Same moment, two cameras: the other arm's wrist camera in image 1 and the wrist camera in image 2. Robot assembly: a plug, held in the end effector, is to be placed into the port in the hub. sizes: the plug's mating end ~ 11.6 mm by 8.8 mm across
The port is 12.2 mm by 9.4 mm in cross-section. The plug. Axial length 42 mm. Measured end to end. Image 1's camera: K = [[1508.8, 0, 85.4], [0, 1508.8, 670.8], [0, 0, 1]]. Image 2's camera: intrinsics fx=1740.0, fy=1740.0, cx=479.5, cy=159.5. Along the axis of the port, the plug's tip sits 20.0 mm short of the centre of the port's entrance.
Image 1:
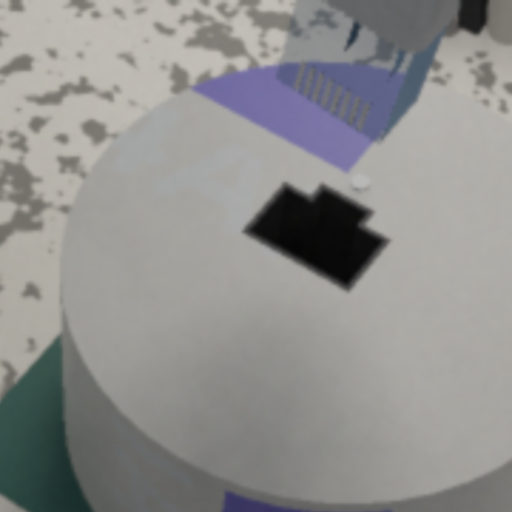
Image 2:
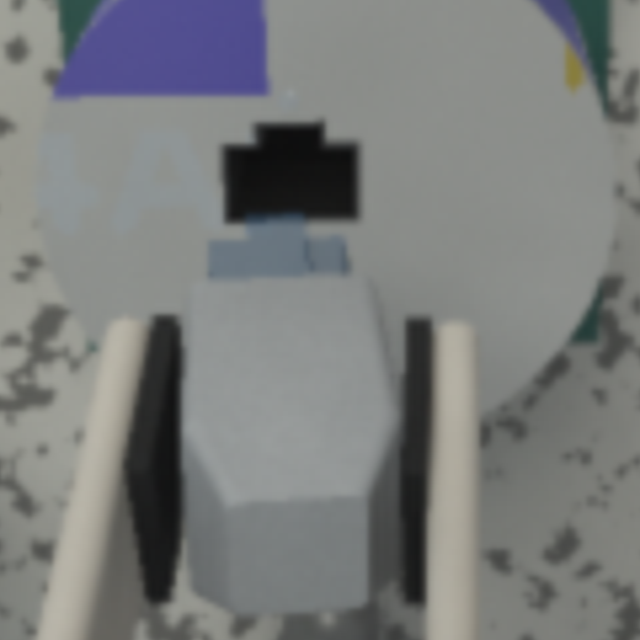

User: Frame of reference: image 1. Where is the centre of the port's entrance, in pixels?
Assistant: (316, 236)
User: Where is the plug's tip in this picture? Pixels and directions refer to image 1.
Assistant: (345, 90)
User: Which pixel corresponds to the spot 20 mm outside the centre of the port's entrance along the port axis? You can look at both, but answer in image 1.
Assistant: (344, 91)
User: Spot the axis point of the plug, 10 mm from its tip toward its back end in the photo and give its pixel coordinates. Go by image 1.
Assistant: (372, 10)
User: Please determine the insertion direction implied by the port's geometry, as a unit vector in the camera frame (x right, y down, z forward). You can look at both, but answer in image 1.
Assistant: [0.01, 0.40, 0.91]
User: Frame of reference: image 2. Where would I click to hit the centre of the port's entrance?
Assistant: (291, 182)
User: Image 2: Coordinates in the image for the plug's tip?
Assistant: (277, 271)
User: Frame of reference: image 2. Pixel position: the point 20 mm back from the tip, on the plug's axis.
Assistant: (286, 388)
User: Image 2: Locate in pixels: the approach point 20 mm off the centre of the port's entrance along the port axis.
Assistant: (276, 272)
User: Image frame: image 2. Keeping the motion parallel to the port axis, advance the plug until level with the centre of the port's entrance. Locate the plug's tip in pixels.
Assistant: (291, 181)
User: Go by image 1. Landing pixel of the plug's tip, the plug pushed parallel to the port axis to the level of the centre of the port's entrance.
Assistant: (317, 235)
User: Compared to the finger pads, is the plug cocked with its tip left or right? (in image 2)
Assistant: Left
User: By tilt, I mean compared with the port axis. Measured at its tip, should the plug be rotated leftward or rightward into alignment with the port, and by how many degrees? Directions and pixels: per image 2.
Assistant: Rightward, 6.0°
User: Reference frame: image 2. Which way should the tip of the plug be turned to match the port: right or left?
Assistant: Right
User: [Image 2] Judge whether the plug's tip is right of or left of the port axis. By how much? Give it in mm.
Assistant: 0 mm
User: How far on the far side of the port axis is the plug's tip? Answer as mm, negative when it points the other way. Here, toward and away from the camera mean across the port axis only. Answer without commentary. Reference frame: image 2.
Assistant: 0
